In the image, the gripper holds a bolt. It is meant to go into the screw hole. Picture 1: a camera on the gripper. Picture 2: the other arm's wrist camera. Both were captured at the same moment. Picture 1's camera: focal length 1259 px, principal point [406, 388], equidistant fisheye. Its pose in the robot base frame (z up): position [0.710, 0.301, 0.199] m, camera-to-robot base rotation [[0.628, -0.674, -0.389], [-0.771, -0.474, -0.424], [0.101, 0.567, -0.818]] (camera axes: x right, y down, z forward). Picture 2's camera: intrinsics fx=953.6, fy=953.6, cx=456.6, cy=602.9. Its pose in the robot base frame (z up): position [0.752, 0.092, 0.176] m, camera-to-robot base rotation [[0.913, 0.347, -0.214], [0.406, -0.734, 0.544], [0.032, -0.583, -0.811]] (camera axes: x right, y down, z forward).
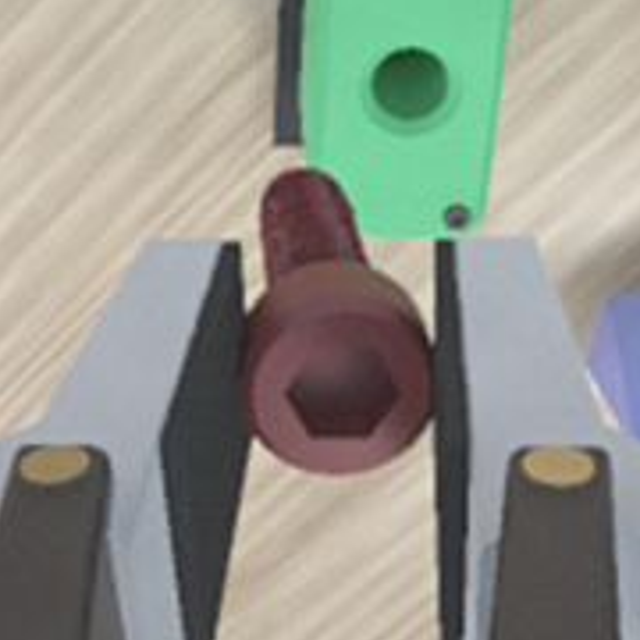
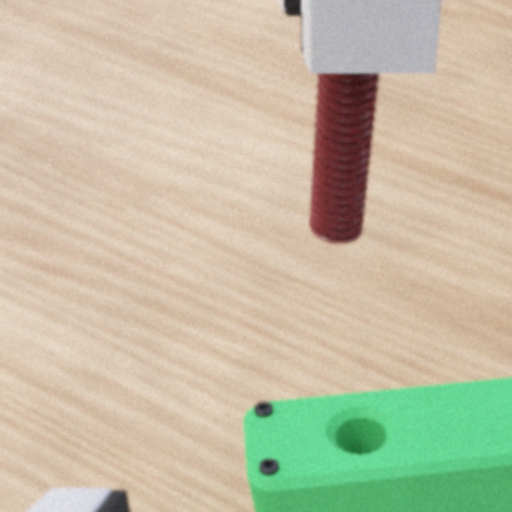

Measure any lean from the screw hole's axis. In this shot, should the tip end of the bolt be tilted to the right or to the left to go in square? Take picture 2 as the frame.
It should be tilted to the right.
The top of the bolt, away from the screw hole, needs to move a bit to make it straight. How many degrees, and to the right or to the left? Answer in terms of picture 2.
8° to the left
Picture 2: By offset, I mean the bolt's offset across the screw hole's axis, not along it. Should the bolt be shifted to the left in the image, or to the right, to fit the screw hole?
It should be shifted to the right.
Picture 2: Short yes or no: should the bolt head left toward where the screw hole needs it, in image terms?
No
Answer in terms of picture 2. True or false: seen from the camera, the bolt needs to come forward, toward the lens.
True
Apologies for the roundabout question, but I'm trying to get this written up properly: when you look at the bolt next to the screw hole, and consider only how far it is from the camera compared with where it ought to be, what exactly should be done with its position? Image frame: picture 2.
Move it closer to the camera
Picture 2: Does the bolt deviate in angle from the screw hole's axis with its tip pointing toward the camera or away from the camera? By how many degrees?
1 degree away
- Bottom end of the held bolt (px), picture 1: [303, 208]
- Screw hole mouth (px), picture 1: [411, 88]
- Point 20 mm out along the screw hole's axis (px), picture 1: [426, 137]
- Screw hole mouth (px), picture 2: [360, 430]
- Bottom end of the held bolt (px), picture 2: [335, 229]
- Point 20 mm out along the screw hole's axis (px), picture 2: [356, 365]
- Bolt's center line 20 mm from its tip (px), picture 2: [343, 141]
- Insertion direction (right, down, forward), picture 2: [-0.03, 0.58, 0.81]
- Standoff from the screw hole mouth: 43 mm
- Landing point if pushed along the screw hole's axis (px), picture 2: [347, 379]
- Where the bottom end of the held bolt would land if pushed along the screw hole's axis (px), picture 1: [295, 90]
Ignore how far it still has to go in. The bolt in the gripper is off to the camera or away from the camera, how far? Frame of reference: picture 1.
To the camera, 3 mm.
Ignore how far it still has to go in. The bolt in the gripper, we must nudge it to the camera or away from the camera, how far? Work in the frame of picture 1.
Away from the camera, 3 mm.
